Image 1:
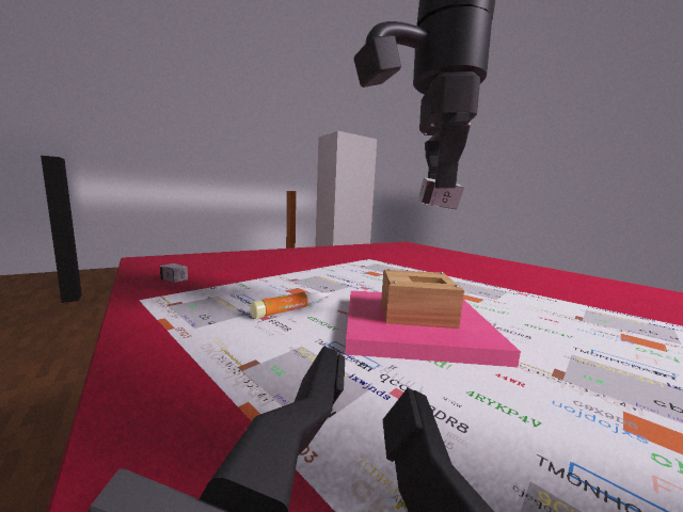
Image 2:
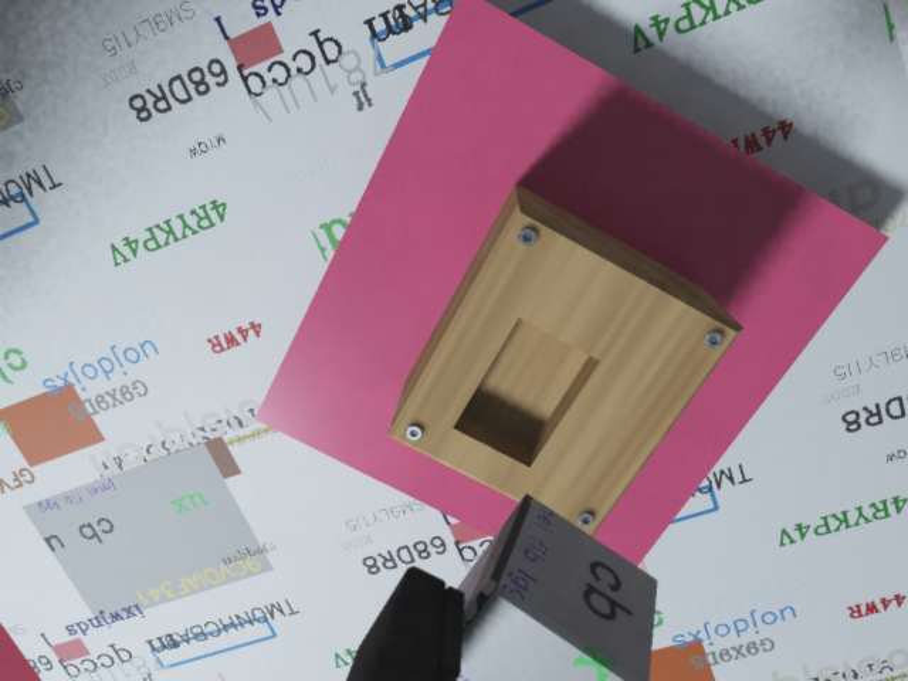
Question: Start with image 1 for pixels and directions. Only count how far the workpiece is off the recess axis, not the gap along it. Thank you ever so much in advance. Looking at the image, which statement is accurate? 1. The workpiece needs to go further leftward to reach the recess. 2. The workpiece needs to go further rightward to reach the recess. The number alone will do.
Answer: 1
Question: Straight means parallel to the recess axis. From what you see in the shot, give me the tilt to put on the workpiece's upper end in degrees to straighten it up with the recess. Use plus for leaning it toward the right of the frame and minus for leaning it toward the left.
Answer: -10°
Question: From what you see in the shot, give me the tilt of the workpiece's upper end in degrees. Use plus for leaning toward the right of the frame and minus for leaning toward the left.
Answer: 10°
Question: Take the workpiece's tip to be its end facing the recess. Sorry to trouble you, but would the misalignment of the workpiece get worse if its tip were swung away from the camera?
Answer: Yes
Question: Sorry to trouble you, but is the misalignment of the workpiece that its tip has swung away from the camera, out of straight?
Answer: Yes
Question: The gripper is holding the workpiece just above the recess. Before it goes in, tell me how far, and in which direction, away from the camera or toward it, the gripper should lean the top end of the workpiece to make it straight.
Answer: 10 degrees, away from the camera
